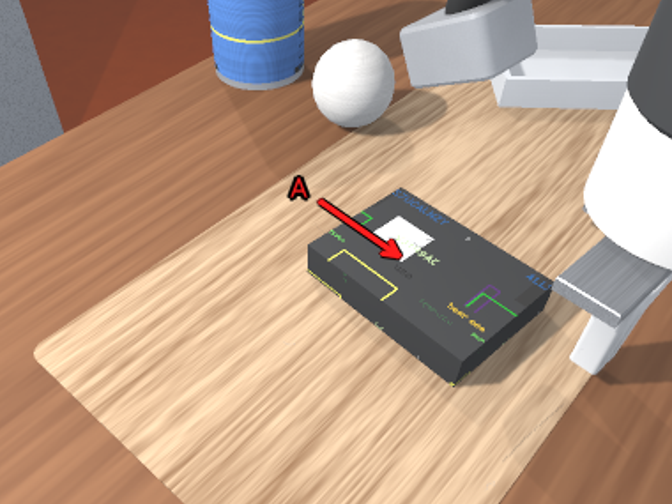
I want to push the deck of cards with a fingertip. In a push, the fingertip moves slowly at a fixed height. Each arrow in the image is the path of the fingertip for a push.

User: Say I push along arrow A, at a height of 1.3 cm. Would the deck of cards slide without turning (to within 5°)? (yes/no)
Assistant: yes
